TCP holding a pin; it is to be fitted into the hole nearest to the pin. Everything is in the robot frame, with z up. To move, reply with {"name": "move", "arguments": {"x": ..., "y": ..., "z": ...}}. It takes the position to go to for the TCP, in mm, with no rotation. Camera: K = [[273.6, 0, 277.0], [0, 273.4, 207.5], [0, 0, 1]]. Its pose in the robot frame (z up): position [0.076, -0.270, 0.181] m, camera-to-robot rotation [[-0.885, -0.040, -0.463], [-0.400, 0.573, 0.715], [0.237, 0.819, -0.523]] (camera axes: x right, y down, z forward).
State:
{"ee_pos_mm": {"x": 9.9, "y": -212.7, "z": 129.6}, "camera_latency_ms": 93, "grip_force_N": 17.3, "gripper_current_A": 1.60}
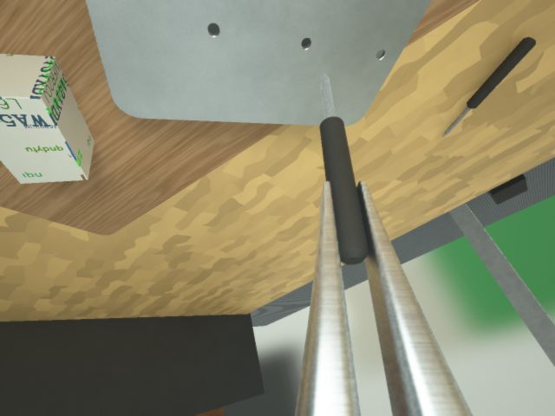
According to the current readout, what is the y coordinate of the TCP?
-212.7
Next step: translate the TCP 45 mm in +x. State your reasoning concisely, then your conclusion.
Now at {"x": 9.9, "y": -212.7, "z": 129.6}
Move by {"x": 45.0, "y": 0.0, "z": 0.0}
x: 9.9 + 45.0 = 54.9
y: -212.7 + 0.0 = -212.7
z: 129.6 + 0.0 = 129.6
Answer: {"name": "move", "arguments": {"x": 54.9, "y": -212.7, "z": 129.6}}
